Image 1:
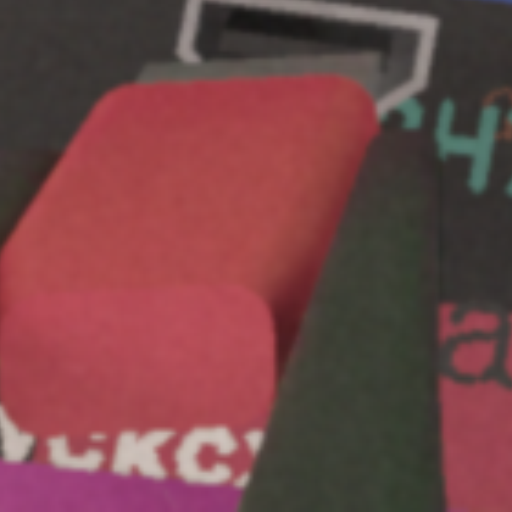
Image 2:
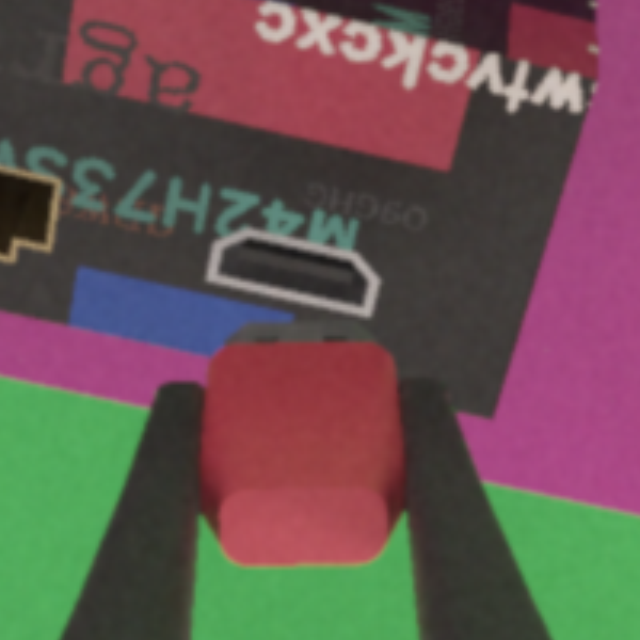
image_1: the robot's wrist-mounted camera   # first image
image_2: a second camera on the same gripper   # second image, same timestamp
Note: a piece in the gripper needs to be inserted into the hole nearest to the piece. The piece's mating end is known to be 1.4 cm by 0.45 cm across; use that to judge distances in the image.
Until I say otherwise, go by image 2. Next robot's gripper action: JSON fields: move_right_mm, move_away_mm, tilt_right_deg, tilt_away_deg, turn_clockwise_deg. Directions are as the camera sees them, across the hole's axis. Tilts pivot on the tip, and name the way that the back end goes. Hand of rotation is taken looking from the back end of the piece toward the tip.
{"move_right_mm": -1.9, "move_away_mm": 0.2, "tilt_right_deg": -5, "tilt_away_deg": 10, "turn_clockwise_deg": 12}
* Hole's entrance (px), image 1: [305, 54]
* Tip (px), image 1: [264, 93]
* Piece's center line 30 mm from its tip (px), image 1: [155, 320]
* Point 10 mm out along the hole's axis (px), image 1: [297, 85]
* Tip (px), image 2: [300, 342]
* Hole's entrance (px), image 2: [295, 269]
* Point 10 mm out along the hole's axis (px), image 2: [283, 326]
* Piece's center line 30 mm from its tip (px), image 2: [303, 501]
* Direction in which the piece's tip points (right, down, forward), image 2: [-0.07, -0.44, 0.89]
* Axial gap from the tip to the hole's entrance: 12.3 mm
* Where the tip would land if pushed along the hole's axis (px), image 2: [314, 271]
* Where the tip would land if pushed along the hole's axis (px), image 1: [275, 54]
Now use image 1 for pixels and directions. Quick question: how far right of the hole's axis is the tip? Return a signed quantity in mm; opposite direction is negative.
-1.9
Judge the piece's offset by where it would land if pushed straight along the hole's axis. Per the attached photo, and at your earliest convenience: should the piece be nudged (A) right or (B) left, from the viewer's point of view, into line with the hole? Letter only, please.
A
